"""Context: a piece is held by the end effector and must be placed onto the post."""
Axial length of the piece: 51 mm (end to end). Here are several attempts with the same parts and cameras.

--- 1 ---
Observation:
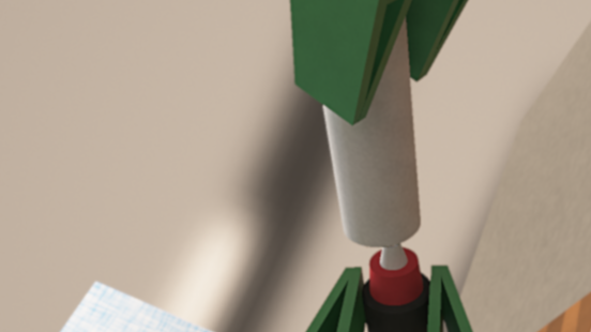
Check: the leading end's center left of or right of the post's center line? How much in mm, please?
1 mm left
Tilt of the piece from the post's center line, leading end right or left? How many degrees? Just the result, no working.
0°
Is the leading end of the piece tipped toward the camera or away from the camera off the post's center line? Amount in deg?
0°

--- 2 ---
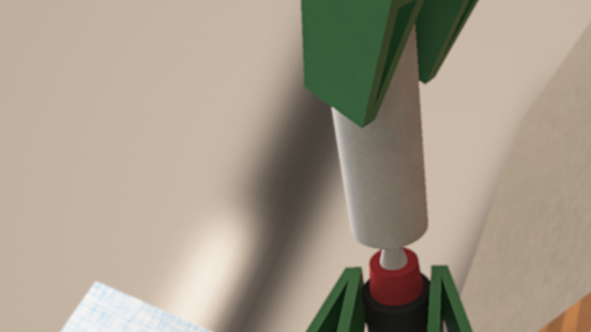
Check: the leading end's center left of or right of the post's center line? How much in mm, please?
0 mm
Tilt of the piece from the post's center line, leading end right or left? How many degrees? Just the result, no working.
0°
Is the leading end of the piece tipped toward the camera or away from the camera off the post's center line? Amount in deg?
0°

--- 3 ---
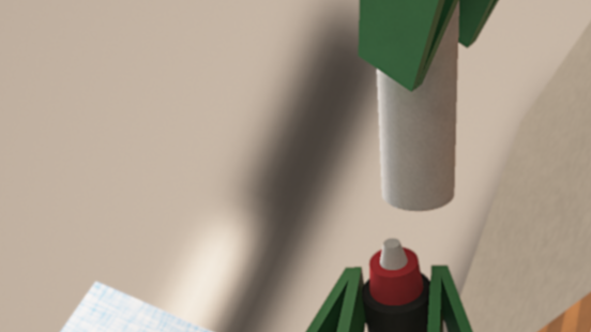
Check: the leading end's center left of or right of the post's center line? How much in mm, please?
7 mm right
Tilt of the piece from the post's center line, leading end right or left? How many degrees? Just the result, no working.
4° left
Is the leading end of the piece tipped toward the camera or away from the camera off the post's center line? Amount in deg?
5° toward

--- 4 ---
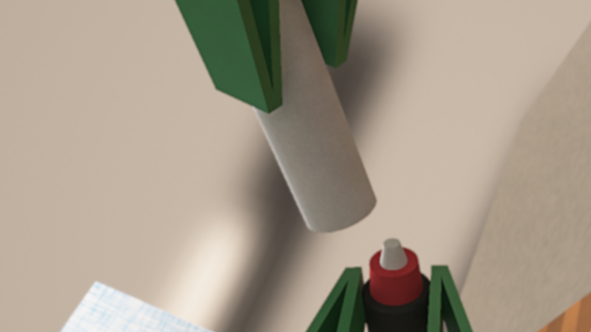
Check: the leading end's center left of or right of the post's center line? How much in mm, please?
10 mm left
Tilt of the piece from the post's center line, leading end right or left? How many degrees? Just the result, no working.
12° right
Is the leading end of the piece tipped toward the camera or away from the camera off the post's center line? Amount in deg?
6° toward

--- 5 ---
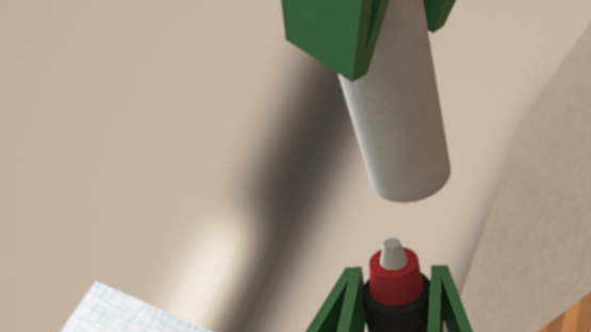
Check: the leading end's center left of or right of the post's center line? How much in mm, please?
5 mm right
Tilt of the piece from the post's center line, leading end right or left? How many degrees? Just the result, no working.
7° right
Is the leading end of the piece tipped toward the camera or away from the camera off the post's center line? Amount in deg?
11° away

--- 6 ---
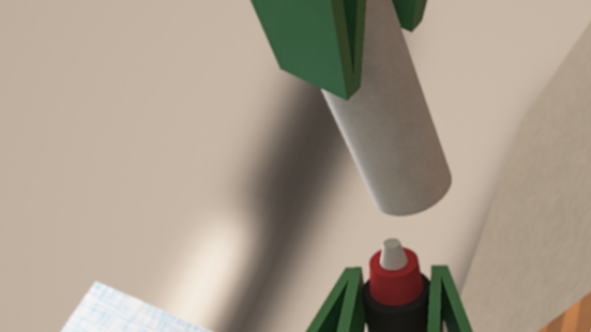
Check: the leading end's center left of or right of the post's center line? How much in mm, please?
5 mm right
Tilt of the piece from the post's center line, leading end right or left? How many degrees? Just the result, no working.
14° right
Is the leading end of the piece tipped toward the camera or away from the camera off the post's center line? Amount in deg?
6° away

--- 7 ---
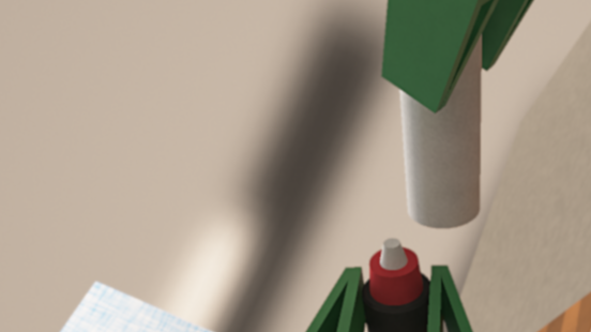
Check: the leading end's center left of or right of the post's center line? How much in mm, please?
12 mm right
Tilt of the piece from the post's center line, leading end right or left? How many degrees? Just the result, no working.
1° left
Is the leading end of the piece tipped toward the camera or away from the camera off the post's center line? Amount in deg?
2° toward

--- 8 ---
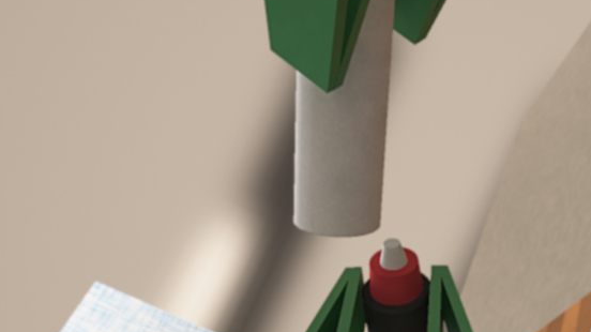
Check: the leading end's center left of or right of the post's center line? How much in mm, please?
10 mm left
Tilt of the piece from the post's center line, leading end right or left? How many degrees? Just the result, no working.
11° left
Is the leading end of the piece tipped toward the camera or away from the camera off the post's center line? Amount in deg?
17° toward
